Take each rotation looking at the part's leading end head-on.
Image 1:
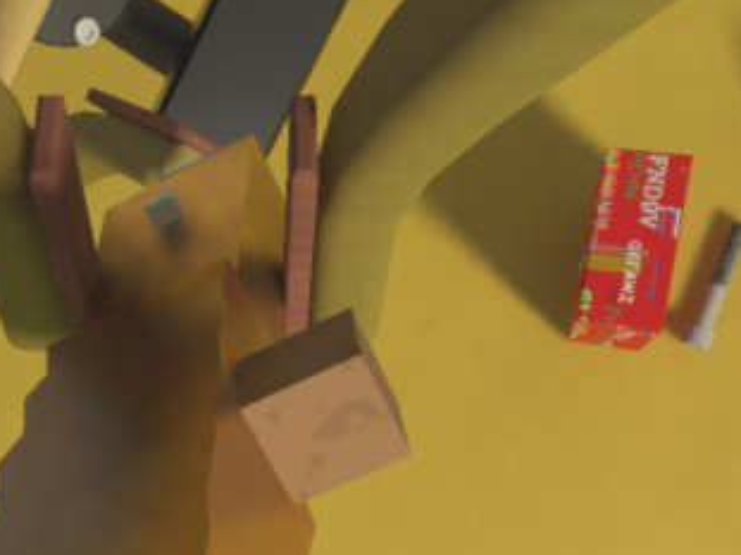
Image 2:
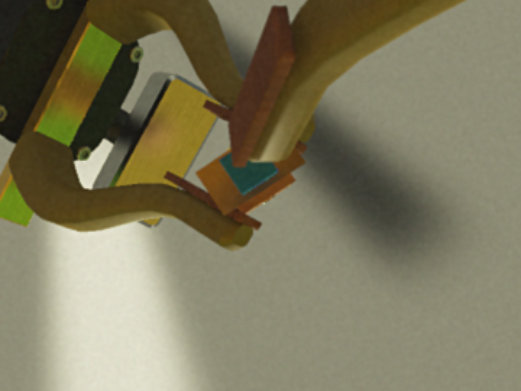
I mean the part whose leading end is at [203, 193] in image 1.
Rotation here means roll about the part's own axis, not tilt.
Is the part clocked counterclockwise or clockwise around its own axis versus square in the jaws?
Clockwise

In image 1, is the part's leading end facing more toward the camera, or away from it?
Away

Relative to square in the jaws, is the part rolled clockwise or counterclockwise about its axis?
Clockwise
